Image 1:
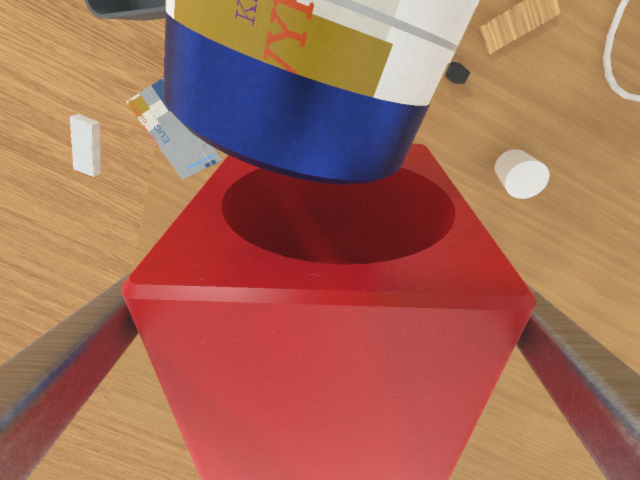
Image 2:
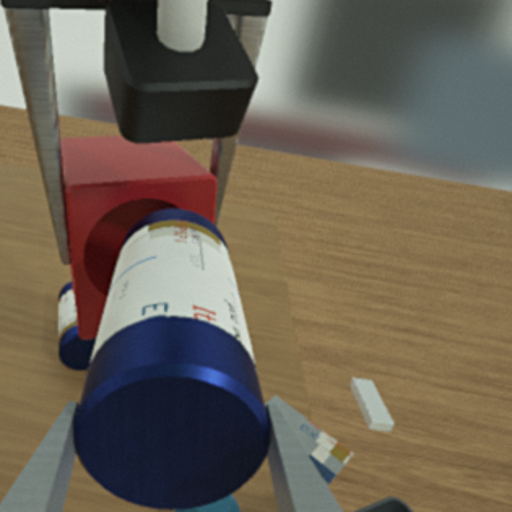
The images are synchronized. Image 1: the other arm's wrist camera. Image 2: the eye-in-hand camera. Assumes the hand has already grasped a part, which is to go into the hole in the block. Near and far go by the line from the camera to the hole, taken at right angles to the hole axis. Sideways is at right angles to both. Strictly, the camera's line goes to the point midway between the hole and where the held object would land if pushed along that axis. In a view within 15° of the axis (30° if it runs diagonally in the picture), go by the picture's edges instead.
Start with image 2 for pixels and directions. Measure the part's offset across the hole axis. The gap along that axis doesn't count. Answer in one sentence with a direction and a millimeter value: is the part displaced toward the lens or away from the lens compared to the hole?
It is displaced 1.5 mm toward the lens.

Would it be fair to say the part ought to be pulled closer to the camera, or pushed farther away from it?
pushed

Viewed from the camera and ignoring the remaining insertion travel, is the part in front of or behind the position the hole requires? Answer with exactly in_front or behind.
in_front

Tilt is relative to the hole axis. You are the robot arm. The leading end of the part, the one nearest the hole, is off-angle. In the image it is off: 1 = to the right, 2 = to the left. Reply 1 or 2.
1

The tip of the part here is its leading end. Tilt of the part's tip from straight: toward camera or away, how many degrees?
Away, 8°

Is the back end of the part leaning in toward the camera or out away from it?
toward

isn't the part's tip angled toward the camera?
no

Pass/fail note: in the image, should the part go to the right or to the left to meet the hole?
To the left

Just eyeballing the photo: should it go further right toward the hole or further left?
It should go further left.

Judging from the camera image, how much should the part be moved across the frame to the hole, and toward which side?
12.5 mm toward the left
